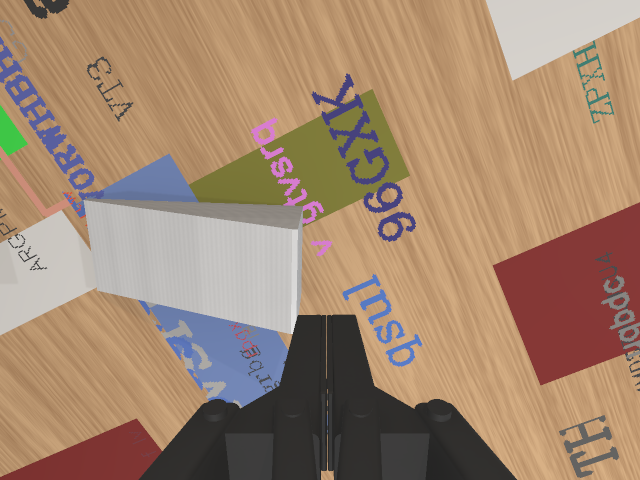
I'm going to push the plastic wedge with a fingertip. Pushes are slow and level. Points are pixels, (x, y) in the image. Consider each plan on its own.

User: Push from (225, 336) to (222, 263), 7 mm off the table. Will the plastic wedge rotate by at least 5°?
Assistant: No.

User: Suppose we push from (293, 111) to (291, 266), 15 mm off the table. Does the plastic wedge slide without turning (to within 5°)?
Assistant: No

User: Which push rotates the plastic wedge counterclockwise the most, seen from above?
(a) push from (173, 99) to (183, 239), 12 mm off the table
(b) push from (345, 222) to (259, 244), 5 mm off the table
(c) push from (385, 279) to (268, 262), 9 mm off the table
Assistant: (a)
